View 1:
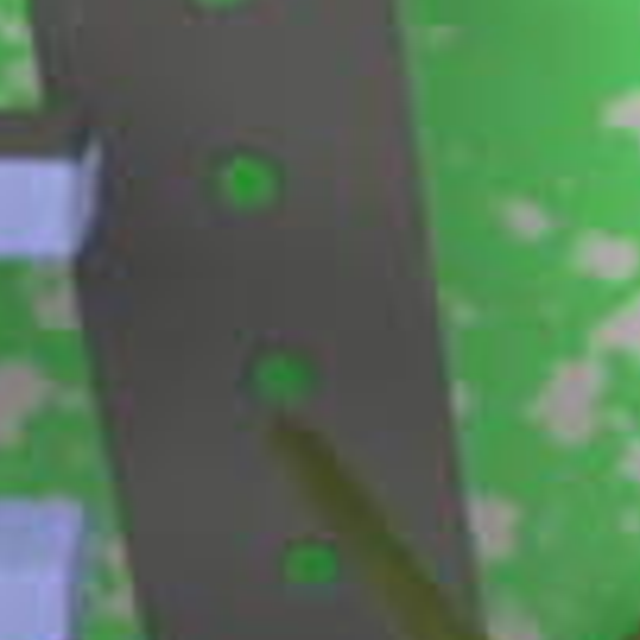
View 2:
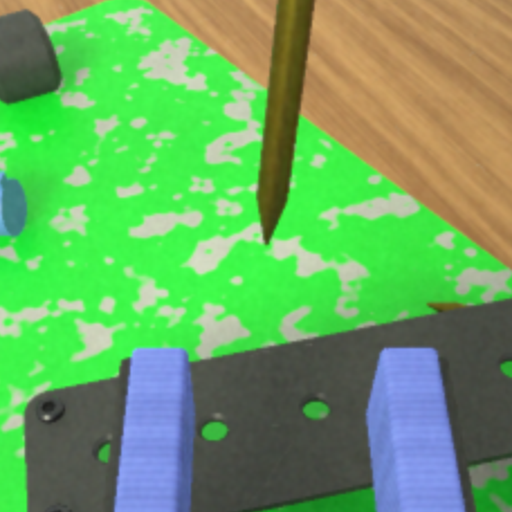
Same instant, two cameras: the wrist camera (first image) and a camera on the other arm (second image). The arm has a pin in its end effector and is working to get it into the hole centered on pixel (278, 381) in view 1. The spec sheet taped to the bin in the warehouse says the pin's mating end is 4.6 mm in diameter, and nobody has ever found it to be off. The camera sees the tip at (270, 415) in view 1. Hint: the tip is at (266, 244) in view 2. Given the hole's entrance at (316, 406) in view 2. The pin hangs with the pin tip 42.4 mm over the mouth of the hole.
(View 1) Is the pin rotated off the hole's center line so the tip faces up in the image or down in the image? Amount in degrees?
11° up

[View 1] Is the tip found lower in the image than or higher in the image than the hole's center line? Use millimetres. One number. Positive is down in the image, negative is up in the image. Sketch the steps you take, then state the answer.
Tip at (270, 415), hole at (278, 381)
Gap along the axis ≈ 42.4 mm
Pushed straight in, it lands at (273, 301)
Its miss has a component of 79.7 px up in the image
Scale that way ≈ 9.81 px/mm
Offset = 79.7 / 9.81 = 8.1 mm
So: -8.1

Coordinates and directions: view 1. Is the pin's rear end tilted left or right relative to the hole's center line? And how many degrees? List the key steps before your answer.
Tip at (270, 415)
30 mm back along its center line: (409, 596)
If it were straight, that would be at (267, 536)
The difference has a component of 137.3 px right
At about 14.91 px/mm, that's 137.3 / 14.91 = 9.2 mm
Its rear end leans asin(9.2 / 30) = 18° that way, so its tip points left
So: 18° right
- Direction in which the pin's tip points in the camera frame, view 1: [-0.49, -0.47, 0.73]
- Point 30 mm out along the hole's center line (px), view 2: (319, 297)
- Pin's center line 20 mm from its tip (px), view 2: (284, 99)
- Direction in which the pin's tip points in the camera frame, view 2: [-0.10, 0.80, 0.59]
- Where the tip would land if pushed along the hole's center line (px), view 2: (274, 411)
